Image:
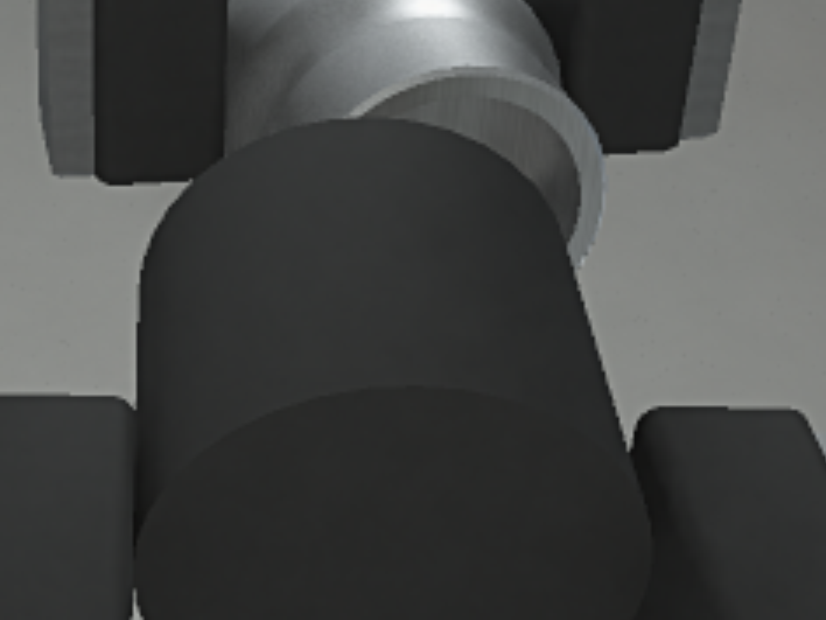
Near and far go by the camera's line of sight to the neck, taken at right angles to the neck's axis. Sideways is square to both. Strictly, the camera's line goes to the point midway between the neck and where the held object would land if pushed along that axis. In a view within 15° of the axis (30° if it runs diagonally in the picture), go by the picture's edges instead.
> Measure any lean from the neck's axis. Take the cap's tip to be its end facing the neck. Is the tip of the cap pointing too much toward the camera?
Yes
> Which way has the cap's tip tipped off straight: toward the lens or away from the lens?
Toward the lens, by 2.5°.
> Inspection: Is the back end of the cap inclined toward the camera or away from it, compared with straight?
The back end is inclined 2.5° away from the camera.
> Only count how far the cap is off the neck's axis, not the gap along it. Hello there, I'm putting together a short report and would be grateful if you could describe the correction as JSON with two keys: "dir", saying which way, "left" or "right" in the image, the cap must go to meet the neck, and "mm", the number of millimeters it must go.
{"dir": "right", "mm": 8.4}
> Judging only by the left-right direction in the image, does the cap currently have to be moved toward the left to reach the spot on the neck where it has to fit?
No
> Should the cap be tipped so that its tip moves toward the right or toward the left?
Its tip should move toward the left.
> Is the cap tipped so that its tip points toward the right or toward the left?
Its tip points toward the right.
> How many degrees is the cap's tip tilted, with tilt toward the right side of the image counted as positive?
11.0°
